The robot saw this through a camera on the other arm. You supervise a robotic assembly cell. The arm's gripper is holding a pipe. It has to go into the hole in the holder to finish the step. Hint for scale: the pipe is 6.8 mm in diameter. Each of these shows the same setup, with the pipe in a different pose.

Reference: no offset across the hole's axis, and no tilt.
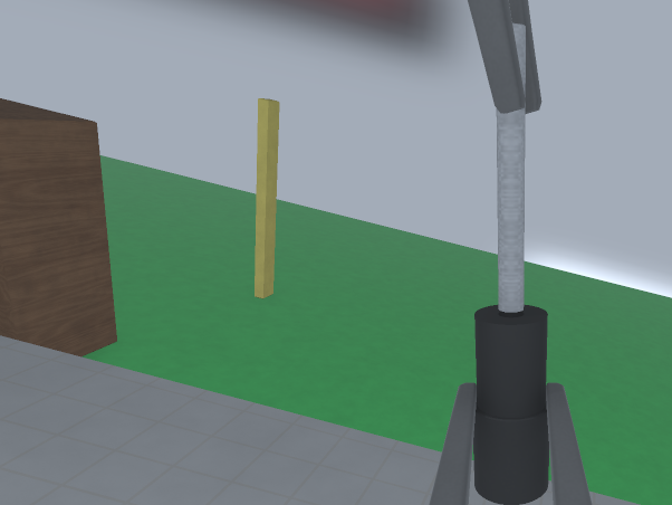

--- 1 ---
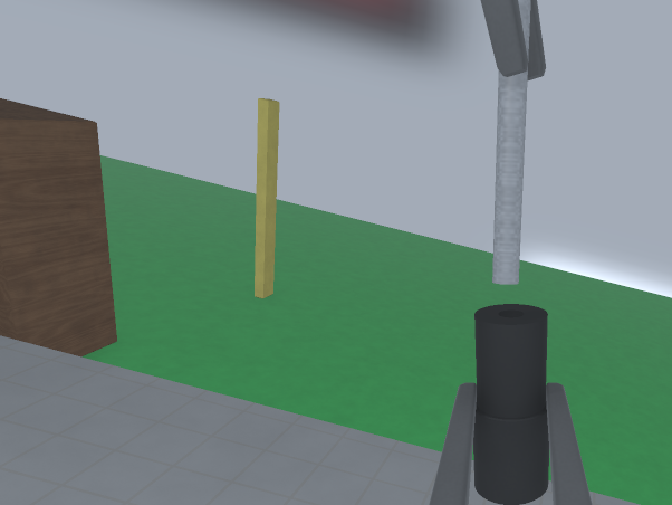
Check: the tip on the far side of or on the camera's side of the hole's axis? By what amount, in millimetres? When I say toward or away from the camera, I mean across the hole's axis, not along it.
3 mm to the camera's side
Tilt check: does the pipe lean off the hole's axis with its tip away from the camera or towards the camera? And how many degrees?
6° towards
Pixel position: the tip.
(505, 282)
